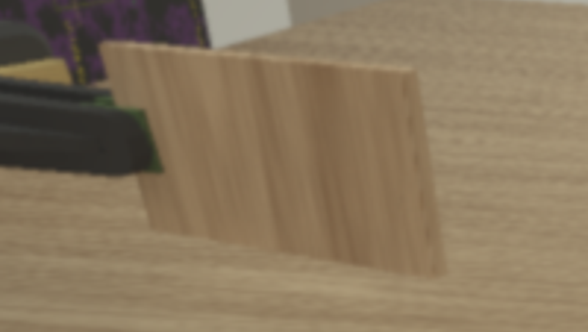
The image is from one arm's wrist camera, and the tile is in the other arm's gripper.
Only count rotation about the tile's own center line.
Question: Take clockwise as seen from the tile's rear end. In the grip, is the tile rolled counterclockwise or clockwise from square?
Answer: Counterclockwise
